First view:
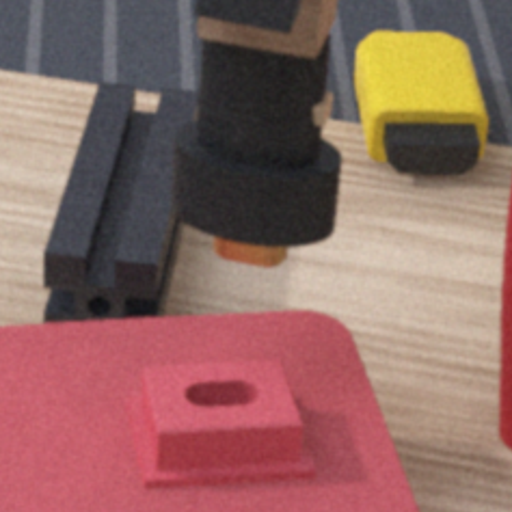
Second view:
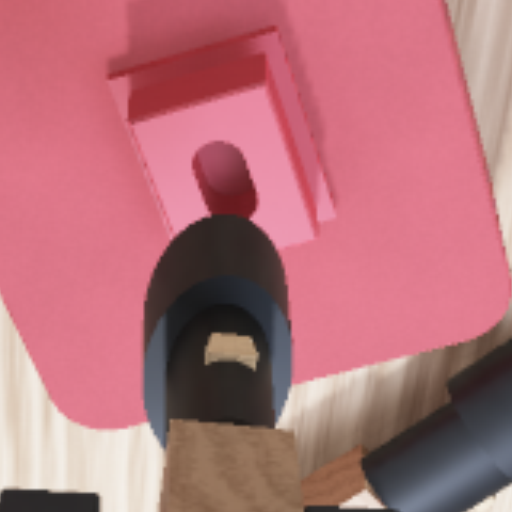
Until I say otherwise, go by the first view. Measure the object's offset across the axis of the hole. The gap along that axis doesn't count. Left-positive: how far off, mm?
-3 mm
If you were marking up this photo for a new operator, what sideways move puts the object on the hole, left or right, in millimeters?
Left, 3 mm
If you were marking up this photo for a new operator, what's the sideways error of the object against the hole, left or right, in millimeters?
Right, 3 mm
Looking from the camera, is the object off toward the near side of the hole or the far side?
Far side
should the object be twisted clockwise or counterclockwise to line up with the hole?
counterclockwise
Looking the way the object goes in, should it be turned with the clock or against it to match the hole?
Against it
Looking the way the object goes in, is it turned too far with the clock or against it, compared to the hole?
With it
